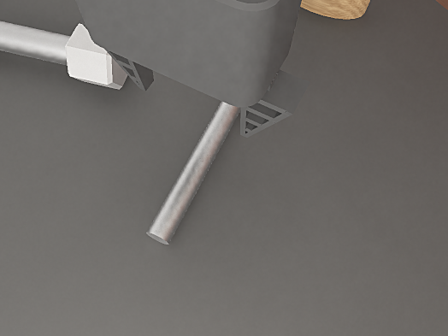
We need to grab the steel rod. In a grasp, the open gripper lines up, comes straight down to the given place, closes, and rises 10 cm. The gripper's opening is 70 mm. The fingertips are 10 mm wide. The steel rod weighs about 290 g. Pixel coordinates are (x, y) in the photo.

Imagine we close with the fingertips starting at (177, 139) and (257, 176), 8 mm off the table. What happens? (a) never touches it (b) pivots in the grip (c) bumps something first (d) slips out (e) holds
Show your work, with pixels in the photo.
Way in: clear.
The fingers overlap it by 10 mm from their tips.
Width at the pads: 17 mm
Once gripped, the pads press on it head-on.
Weight: about 290 g
Center of mass: (205, 152), 1 mm horizontally from the middle of where it's gripped
The pads can hold that.
Answer: e
